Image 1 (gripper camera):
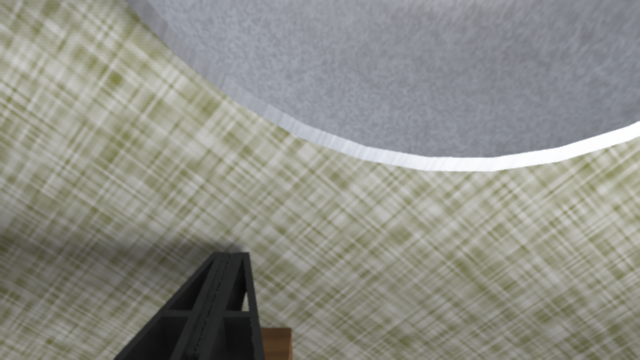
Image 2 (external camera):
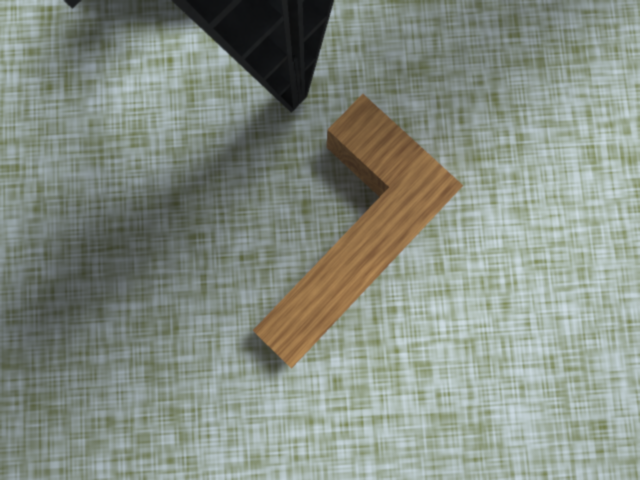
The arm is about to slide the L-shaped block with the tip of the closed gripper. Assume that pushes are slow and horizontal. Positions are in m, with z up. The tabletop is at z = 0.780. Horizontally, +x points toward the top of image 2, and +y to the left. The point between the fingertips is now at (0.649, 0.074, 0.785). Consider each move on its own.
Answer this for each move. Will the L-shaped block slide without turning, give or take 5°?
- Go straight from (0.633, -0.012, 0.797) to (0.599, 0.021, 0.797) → Yes.
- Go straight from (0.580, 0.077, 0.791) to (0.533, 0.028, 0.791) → No.
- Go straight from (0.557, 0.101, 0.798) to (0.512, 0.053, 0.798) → No.
